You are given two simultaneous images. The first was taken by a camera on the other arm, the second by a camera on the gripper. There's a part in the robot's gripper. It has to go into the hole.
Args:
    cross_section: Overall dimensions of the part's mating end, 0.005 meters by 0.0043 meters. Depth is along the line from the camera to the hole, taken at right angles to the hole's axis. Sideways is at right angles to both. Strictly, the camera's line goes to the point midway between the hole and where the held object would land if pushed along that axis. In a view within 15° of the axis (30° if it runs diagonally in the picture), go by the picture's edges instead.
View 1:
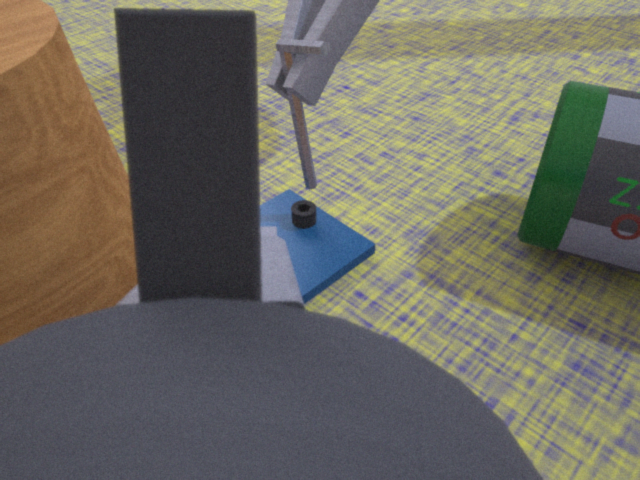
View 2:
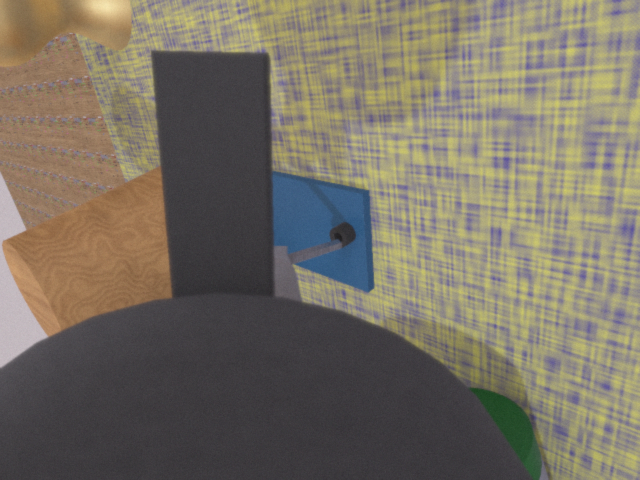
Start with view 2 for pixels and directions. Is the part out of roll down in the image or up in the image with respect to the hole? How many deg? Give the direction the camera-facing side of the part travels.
Unclear from this view: probably between 20° up and 11° down. I'd look again from closer, or from another side.
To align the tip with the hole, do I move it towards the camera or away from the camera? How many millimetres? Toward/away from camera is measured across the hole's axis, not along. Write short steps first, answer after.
View 2: tip at (338, 244), hole at (337, 237)
View 1: tip at (311, 187), hole at (303, 207)
Let g be the gap along the axis, d the offset away from view 2's camera, and s the offset downward in view 2
s ≈ 2.5 mm
In view 2 it looks 1.5 mm out along the axis: 0.75 g + 0.66 d - 0.01 s = 1.5
In view 1 it looks 8.4 mm out along the axis: 0.78 g - 0.61 d - 0.12 s = 8.4
Solving: g = 6.9 mm, d = -5.5 mm
Answer: 5.5 mm away
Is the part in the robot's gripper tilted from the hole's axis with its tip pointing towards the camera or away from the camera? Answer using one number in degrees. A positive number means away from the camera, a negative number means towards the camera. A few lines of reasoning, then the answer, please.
If it were straight, the part would be seen about 49° from end-on
It's seen about 42° from end-on
Its rear end leans 49 - 42 = 7° towards the camera, so its tip points away from the camera
Answer: 7
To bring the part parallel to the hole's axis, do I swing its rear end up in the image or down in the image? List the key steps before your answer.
Tip at (338, 244)
20 mm back along its center line: (307, 253)
If it were straight, that would be at (307, 263)
The difference has a component of 8.0 px up in the image
At about 2.37 px/mm, that's 8.0 / 2.37 = 3.4 mm
Its rear end leans asin(3.4 / 20) = 10° that way, so its tip points down in the image
Answer: down
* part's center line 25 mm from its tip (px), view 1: (301, 130)
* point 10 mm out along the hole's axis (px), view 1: (303, 188)
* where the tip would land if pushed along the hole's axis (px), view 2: (347, 238)
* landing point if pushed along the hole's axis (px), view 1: (311, 200)
